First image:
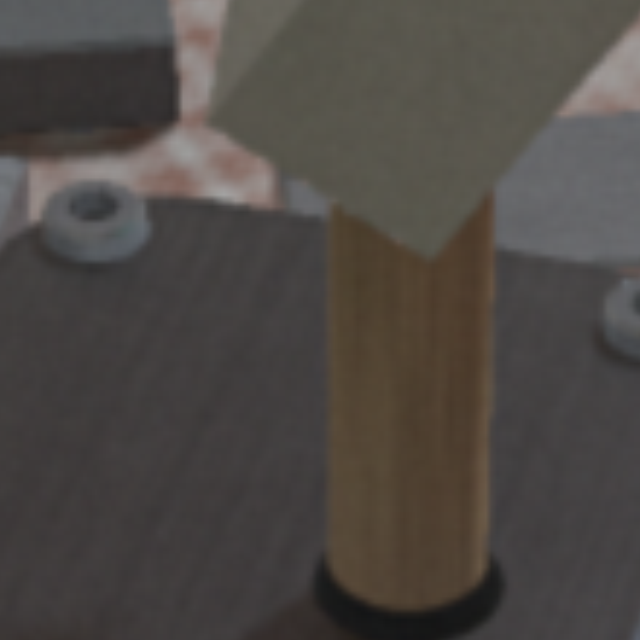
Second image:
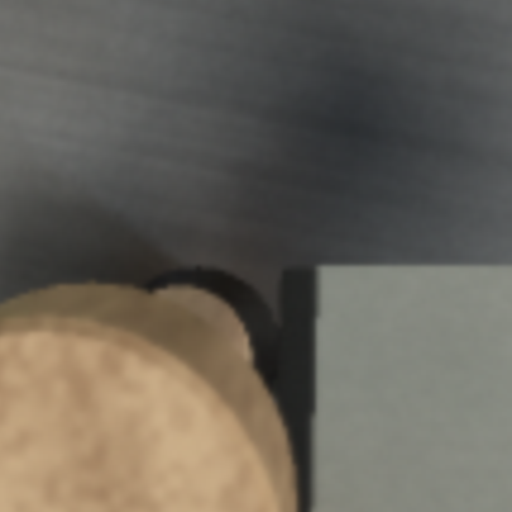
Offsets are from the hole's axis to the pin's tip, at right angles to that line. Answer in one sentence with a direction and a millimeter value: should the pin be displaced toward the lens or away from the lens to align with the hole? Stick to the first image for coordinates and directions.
It should be displaced 1 mm away from the lens.
